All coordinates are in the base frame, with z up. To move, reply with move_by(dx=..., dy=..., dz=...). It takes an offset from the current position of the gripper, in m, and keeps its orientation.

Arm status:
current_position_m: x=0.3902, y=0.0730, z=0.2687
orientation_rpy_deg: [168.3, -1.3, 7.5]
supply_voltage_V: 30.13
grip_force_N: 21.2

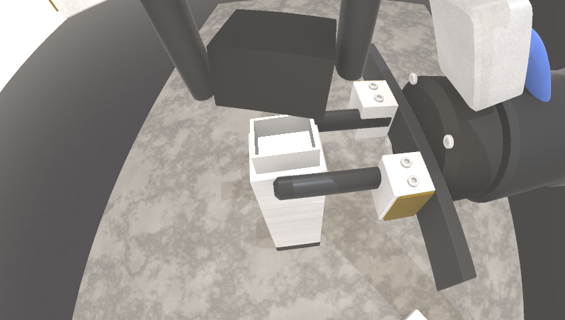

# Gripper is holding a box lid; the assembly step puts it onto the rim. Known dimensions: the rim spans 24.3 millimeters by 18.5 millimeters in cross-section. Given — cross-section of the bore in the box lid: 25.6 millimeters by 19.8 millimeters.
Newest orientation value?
[168.3, -1.3, 7.5]
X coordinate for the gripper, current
0.3902
